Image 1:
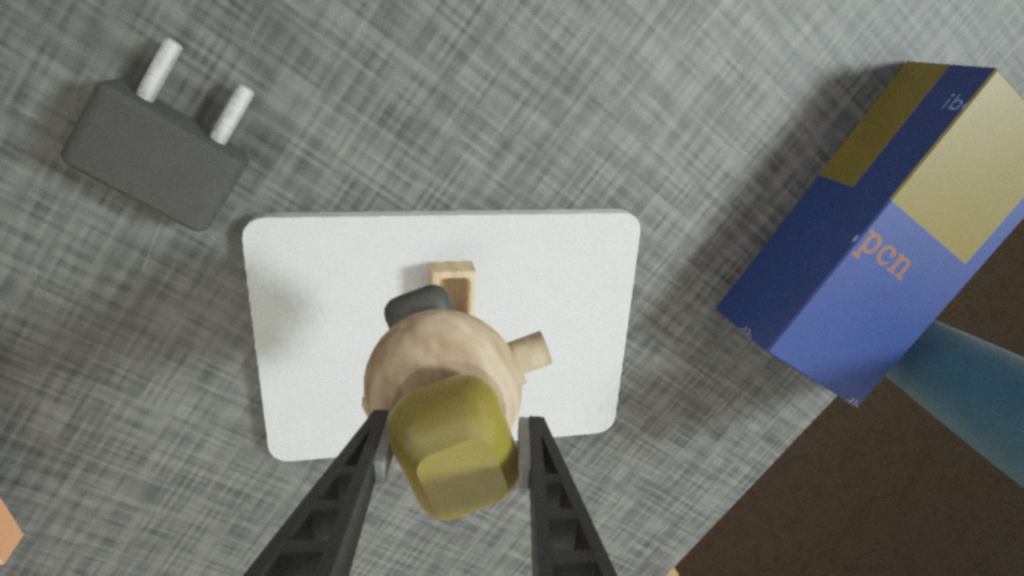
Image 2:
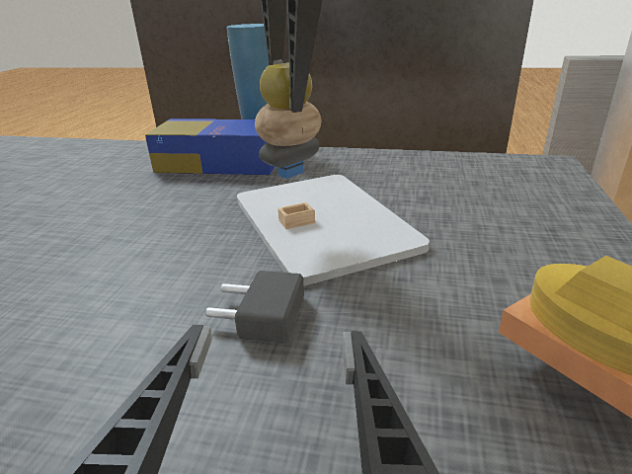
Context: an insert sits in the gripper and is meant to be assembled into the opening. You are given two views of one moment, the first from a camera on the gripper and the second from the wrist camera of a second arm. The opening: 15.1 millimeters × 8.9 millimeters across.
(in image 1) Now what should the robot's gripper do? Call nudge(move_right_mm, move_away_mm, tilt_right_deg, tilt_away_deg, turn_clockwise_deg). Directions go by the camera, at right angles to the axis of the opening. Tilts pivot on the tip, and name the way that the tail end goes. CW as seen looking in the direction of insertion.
nudge(7.9, 6.9, 0, 0, 20)
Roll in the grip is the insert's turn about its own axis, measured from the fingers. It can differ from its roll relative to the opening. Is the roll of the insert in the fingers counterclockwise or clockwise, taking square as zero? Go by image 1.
counterclockwise
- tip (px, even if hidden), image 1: [431, 328]
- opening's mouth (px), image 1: [453, 301]
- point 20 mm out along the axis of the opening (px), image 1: [462, 331]
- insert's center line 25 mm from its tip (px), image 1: [442, 378]
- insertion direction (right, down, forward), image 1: [-0.21, -0.39, 0.90]
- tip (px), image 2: [291, 174]
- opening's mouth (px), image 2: [296, 208]
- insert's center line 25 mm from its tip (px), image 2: [288, 131]
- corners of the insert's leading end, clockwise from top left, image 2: [278, 175], [296, 169], [304, 172], [286, 178]
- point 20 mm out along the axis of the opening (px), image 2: [294, 178]
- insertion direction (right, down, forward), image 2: [0.03, 0.87, 0.49]
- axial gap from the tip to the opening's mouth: 27 mm
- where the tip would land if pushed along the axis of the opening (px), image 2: [294, 216]
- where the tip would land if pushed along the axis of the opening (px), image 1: [423, 288]
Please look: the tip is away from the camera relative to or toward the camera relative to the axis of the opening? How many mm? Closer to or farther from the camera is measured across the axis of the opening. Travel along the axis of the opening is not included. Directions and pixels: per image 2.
toward, 10 mm
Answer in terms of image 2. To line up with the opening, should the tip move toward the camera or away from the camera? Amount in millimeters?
away, 10 mm
